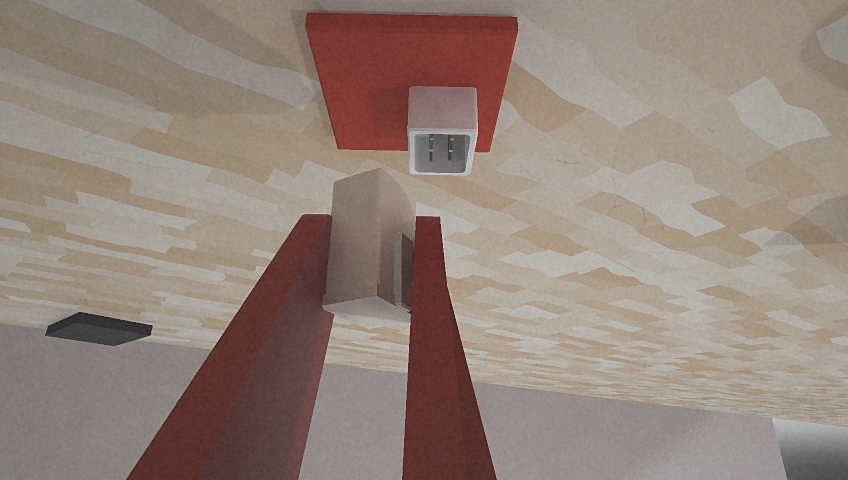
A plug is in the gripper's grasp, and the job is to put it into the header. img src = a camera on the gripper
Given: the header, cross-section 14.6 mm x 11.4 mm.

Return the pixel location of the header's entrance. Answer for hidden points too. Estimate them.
[441, 154]

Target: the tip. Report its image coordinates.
[376, 191]

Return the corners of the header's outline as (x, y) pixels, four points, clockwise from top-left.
[414, 133], [471, 134], [464, 173], [414, 172]

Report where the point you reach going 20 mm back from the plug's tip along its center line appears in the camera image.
[373, 289]

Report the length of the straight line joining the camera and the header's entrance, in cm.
10.5 cm

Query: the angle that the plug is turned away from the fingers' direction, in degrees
34°

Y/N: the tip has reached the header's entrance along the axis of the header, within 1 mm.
no

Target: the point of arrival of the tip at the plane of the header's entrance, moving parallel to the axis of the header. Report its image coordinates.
[379, 140]

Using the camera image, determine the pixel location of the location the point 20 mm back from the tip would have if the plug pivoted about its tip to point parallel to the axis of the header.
[369, 290]

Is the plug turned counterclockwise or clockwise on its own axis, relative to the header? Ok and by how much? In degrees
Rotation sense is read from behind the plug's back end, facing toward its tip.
counterclockwise, 27°

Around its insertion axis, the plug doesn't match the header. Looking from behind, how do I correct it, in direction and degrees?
Clockwise by 27°

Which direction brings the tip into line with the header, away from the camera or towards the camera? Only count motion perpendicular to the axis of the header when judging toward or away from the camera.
away

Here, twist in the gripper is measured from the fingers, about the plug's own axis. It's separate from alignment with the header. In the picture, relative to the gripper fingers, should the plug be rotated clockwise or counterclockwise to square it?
It should be rotated clockwise.

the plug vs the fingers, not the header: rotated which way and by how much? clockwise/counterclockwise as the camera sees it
counterclockwise, 27°

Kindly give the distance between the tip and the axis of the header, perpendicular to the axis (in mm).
13.7 mm
